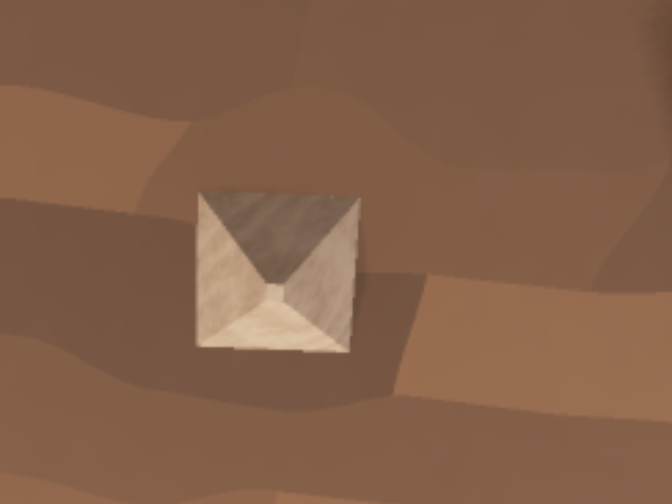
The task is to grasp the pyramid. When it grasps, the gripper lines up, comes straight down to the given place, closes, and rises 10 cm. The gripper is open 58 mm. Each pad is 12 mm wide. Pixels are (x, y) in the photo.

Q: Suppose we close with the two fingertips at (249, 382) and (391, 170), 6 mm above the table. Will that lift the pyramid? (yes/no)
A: no
